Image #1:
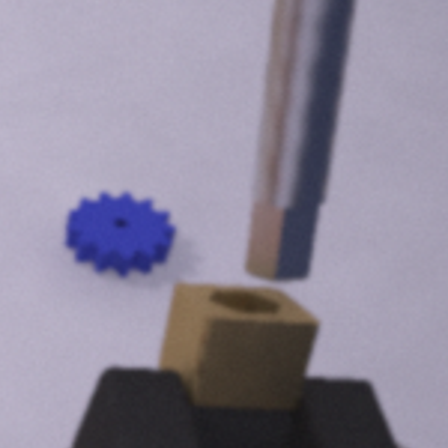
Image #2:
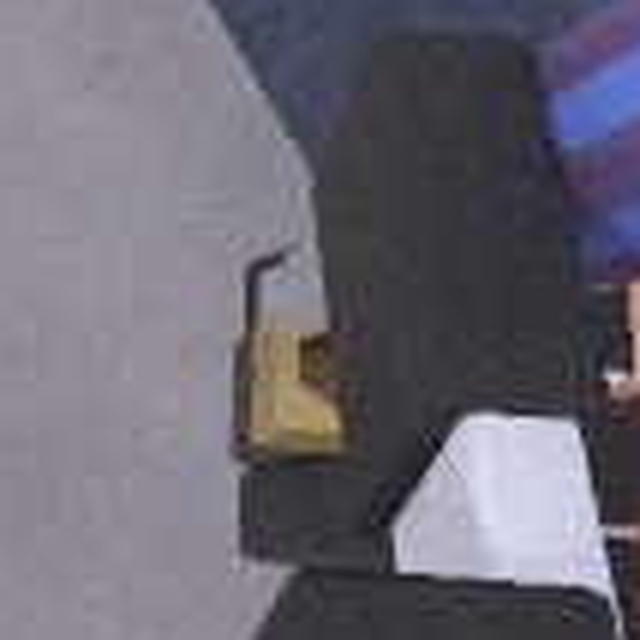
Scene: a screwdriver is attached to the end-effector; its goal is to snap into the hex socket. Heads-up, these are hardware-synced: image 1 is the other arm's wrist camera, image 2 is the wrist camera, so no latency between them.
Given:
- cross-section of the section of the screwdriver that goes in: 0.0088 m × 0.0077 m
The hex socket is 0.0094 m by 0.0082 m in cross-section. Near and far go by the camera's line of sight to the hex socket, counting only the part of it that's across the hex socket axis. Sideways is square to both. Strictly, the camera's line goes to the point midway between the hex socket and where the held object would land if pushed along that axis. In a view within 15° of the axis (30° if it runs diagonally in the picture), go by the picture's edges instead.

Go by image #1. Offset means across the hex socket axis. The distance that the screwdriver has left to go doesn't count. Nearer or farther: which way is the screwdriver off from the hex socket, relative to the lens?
Farther
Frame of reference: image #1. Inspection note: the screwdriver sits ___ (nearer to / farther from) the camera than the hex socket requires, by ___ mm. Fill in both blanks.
Farther from, 7.3 mm
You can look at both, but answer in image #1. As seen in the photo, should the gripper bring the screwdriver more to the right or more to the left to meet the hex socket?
It should bring it more to the left.
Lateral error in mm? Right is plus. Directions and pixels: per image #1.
3.0 mm
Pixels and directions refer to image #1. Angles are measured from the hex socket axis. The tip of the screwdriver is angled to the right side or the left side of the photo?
It is angled to the right side.
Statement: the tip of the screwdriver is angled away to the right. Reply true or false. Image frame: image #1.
true
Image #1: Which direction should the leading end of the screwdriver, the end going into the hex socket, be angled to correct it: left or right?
left
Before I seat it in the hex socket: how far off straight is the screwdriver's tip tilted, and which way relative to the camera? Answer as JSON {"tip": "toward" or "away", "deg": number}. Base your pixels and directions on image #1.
{"tip": "away", "deg": 5}
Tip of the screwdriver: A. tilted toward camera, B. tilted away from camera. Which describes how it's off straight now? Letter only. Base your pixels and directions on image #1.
B
